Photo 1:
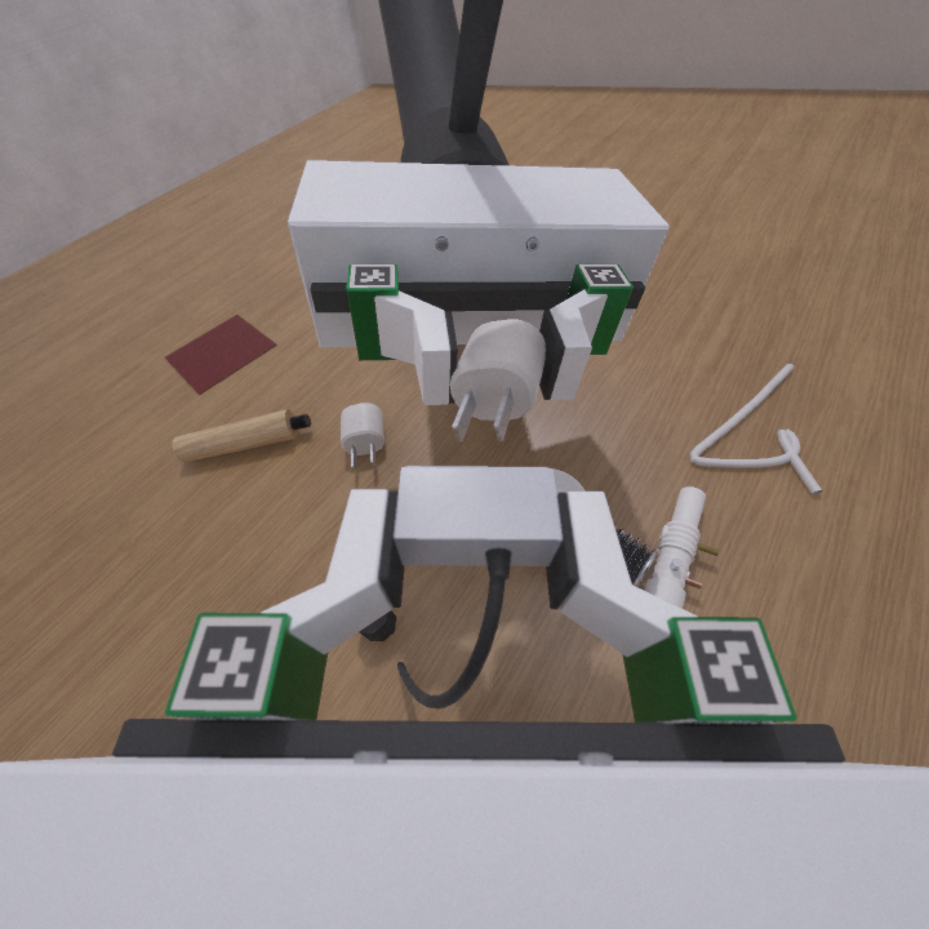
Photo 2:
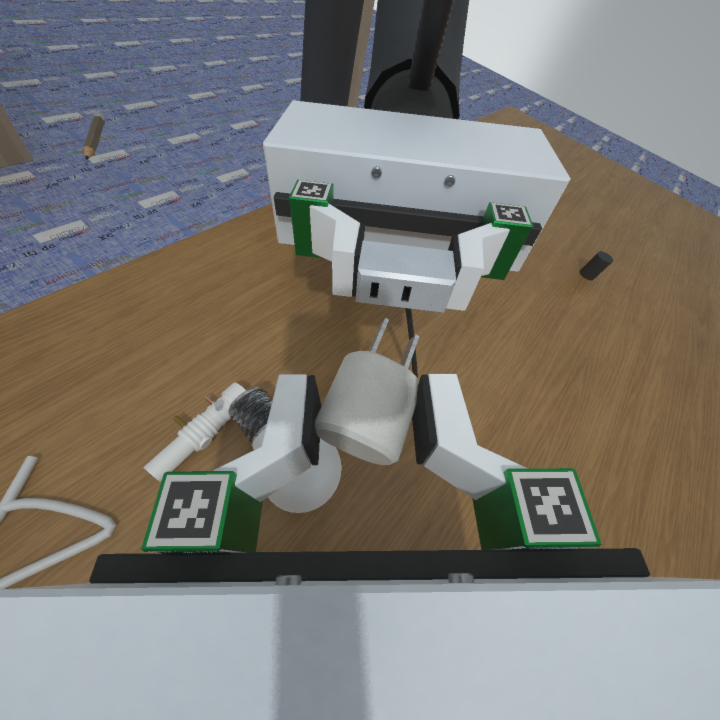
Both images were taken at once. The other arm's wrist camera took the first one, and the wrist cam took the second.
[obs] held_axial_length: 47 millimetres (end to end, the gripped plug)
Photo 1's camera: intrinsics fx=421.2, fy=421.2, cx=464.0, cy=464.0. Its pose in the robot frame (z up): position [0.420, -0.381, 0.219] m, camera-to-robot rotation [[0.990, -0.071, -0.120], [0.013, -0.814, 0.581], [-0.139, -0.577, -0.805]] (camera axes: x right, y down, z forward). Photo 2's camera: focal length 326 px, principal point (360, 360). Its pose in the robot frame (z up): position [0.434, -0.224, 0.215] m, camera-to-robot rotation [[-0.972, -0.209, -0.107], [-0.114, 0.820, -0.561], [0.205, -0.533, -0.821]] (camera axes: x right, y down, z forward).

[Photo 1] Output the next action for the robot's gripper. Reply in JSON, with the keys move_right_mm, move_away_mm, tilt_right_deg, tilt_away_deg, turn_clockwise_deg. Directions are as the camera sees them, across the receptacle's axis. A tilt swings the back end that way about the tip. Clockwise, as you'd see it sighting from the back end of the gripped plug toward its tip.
{"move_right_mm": 4.7, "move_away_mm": -2.2, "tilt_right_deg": -14, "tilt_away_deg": -10, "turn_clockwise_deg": -17}

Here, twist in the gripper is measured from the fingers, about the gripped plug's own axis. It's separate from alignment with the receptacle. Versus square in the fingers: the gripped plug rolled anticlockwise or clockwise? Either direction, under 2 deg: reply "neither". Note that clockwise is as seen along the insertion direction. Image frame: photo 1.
clockwise
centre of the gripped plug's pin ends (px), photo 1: (477, 434)
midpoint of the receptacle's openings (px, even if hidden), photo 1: (495, 480)
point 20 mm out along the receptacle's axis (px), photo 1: (493, 421)
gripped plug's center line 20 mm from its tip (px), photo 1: (492, 392)
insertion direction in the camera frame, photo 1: [-0.01, 0.84, -0.55]
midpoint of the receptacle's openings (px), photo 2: (390, 292)
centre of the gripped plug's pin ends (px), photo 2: (399, 330)
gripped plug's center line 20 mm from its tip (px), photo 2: (381, 375)
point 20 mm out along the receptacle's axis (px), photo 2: (387, 329)
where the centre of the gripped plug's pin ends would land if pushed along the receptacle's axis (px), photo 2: (400, 298)
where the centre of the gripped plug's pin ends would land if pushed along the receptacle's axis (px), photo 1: (477, 485)
